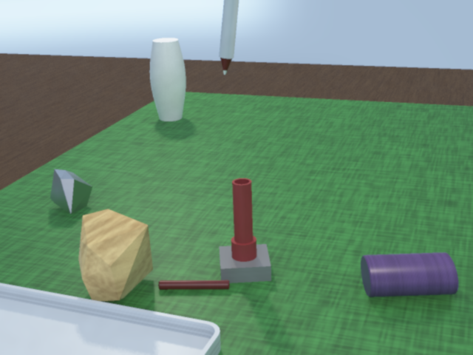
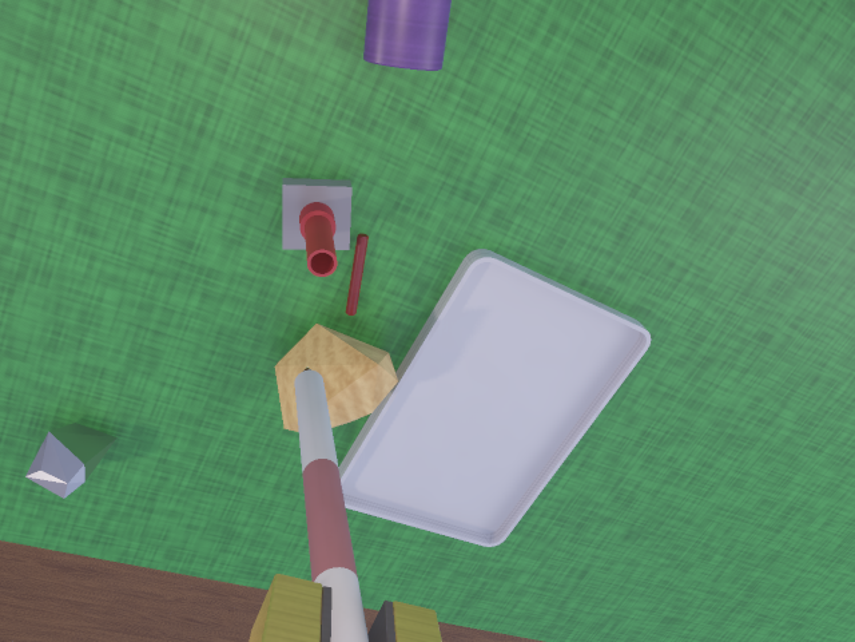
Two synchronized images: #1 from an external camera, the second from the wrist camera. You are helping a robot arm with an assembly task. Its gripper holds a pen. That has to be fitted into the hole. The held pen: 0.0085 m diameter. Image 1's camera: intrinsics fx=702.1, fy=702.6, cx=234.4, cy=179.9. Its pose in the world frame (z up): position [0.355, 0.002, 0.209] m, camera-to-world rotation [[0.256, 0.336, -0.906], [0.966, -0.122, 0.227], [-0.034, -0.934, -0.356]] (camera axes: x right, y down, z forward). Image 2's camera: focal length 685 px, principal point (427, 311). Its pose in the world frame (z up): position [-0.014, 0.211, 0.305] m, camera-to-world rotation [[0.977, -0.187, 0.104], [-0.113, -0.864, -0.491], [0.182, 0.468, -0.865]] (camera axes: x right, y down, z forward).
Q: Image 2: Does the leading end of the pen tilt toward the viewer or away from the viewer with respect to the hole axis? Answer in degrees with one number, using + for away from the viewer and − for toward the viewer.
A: 7

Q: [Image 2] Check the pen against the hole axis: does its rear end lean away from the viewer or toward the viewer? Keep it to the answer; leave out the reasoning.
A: toward

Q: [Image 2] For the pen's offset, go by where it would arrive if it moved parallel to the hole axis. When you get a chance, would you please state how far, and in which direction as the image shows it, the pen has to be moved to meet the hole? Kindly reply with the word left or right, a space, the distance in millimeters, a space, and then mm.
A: right 8 mm

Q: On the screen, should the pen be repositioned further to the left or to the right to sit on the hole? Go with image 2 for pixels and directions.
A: It should be repositioned further to the right.

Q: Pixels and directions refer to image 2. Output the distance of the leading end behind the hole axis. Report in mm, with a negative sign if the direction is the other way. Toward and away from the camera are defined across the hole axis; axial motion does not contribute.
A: 7

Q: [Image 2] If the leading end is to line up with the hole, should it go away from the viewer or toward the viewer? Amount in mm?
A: toward, 7 mm
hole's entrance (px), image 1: (241, 181)
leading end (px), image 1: (224, 74)
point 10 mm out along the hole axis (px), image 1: (241, 165)
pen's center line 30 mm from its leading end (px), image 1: (229, 21)
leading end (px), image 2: (307, 368)
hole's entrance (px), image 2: (322, 263)
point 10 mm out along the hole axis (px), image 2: (323, 274)
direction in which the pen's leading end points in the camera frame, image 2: [-0.22, -0.35, 0.91]
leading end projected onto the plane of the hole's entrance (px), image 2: (302, 280)
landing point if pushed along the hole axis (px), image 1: (228, 177)
